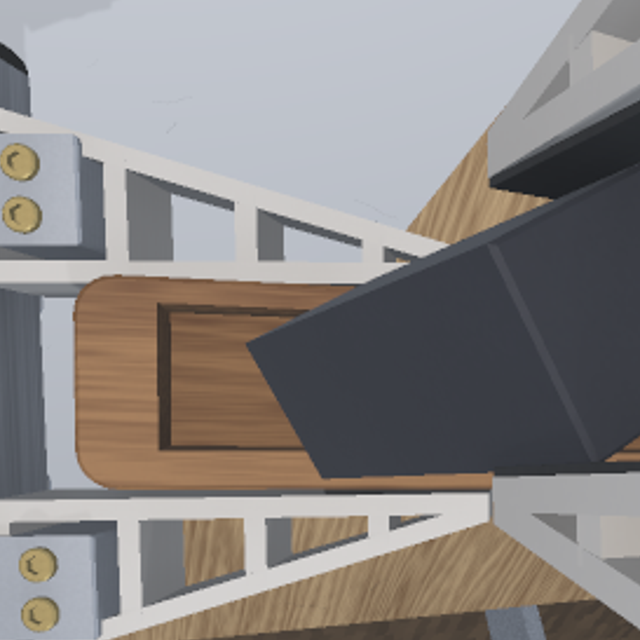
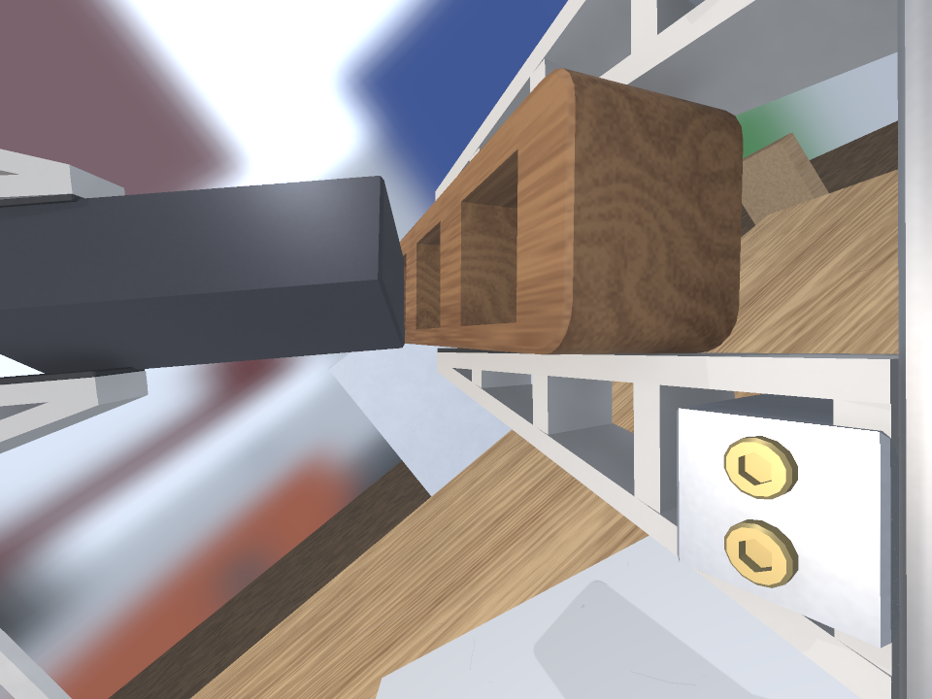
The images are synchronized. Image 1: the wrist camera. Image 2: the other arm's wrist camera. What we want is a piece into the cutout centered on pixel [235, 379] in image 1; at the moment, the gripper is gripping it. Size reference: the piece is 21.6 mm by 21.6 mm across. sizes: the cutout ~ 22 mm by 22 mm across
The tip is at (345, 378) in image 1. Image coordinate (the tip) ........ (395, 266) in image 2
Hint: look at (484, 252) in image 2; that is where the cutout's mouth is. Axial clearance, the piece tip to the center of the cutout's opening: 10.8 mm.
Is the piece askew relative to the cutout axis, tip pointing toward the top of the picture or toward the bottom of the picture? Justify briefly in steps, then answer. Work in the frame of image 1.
Tip at (345, 378)
50 mm back along its center line: (528, 332)
If it were straight, that would be at (372, 368)
The difference has a component of 39.6 px toward the top of the picture
At about 9.91 px/mm, that's 39.6 / 9.91 = 4.0 mm
Its back end leans asin(4.0 / 50) = 5° that way, so its tip points toward the bottom of the picture
=> down
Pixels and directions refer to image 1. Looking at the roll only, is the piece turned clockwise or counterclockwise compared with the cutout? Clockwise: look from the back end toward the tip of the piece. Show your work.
Across its tip, its midline runs from (310, 314) to (379, 439)
Matched to the cutout, that would run from (344, 308) to (346, 448)
So it's rolled about 30° counterclockwise
=> counterclockwise
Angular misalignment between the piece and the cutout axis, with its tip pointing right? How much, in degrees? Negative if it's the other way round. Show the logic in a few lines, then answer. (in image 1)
Tip at (345, 378)
50 mm back along its center line: (528, 332)
If it were straight, that would be at (372, 368)
The difference has a component of 160.4 px right
At about 9.8 px/mm, that's 160.4 / 9.8 = 16.4 mm
Its back end leans asin(16.4 / 50) = 19° that way, so its tip points left
=> -19
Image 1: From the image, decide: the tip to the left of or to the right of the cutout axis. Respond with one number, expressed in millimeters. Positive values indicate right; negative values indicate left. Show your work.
Tip at (345, 378), cutout at (235, 379)
Gap along the axis ≈ 10.8 mm
Pushed straight in, it lands at (342, 379)
Its miss has a component of 106.9 px right
Scale that way ≈ 6.74 px/mm
Offset = 106.9 / 6.74 = 15.9 mm
=> 15.9
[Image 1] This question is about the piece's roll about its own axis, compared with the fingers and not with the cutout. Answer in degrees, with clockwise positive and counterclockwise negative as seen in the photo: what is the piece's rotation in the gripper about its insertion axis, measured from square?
-30°
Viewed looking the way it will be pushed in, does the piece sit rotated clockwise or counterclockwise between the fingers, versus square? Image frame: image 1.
counterclockwise
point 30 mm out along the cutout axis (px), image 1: (222, 374)
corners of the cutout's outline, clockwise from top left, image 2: (461, 201), (518, 148), (516, 322), (460, 326)
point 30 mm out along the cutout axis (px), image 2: (267, 234)
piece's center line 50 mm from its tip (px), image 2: (115, 289)
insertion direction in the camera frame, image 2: [0.94, 0.00, 0.34]
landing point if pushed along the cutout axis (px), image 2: (452, 270)
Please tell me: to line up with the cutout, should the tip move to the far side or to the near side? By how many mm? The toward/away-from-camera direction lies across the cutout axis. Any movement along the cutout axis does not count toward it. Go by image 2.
near side, 15.5 mm
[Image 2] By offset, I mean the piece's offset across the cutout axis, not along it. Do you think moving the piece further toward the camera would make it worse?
No
